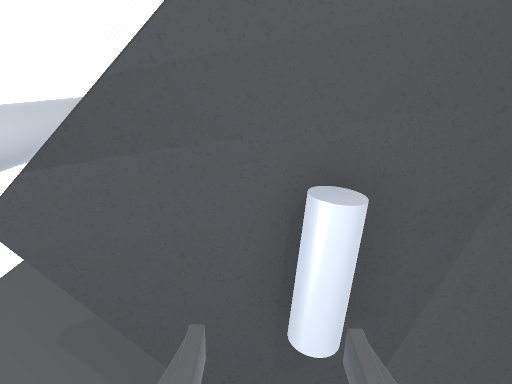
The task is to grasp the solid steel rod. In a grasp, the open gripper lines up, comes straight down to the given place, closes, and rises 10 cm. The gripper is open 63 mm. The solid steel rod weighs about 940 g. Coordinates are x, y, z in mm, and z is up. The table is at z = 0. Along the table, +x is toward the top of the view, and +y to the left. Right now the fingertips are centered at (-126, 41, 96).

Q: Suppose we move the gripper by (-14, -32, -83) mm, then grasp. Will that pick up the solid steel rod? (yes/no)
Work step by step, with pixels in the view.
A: Open fingertips: (270, 271) and (360, 273)
Their height above the table: 12 mm
Way in: clear.
The fingers overlap it by 25 mm from their tips.
Width at the pads: 38 mm
Once gripped, the pads press on it head-on.
Weight: about 940 g
Center of mass: (324, 271), 4 mm horizontally from the middle of where it's gripped
The pads can hold that.
Answer: yes

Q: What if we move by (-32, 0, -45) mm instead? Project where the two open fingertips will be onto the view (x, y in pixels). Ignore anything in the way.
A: (219, 330) and (322, 332)

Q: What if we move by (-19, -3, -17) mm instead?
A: (216, 347) and (338, 350)
